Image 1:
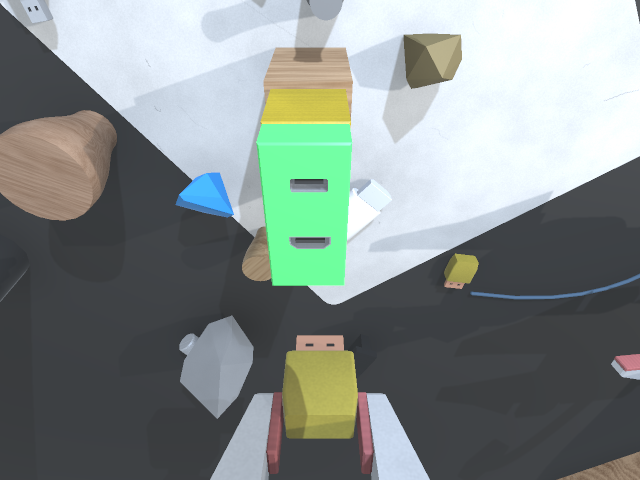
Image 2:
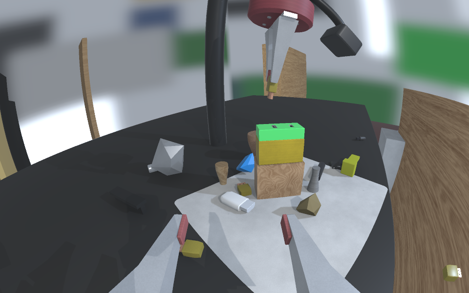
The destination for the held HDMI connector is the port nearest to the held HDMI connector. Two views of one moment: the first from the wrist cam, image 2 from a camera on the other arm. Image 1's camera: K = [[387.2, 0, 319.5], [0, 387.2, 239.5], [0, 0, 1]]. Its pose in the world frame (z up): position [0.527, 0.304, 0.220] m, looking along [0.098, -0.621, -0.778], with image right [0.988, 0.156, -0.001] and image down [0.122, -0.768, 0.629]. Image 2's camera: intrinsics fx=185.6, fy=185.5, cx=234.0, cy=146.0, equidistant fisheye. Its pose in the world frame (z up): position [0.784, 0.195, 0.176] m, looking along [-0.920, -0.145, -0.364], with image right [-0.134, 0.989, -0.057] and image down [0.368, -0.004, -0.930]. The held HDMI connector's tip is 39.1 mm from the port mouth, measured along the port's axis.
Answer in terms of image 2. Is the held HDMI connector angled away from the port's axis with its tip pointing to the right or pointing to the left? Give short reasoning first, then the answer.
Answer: Tip at (269, 98)
20 mm back along its center line: (272, 83)
If it were straight, that would be at (269, 83)
The difference has a component of 2.8 px to the right
At about 0.78 px/mm, that's 2.8 / 0.78 = 3.6 mm
Its tail end leans asin(3.6 / 20) = 10° that way, so its tip points to the left
So: Left

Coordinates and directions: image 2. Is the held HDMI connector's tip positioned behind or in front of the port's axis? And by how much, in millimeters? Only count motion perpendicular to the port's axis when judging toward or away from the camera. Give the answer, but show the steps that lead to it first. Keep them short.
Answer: Image 2: tip at (269, 98), port at (274, 126)
Image 1: tip at (320, 340), port at (310, 242)
Let g be the gap along the axis, d the offset away from image 2's camera, and s the offset to the right in image 2
s ≈ -5.8 mm
In image 2 it looks 36.3 mm out along the axis: 0.96 g + 0.27 d = 36.3
In image 1 it looks 4.0 mm across the axis (right is positive): -0.98 d + 0.18 s = 4.0
Solving: g = 39.3 mm, d = -5.1 mm
So: In front, 5.1 mm
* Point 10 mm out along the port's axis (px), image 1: (309, 260)
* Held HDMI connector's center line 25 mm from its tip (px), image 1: (320, 411)
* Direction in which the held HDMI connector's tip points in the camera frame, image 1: [0.00, -0.47, 0.88]
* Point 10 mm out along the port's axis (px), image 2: (274, 119)
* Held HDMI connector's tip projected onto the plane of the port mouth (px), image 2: (269, 127)
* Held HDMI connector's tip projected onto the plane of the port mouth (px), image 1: (320, 256)

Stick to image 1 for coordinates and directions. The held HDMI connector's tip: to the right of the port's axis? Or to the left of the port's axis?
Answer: Right

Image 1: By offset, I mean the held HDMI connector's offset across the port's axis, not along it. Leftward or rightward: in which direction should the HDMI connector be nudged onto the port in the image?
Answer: Leftward
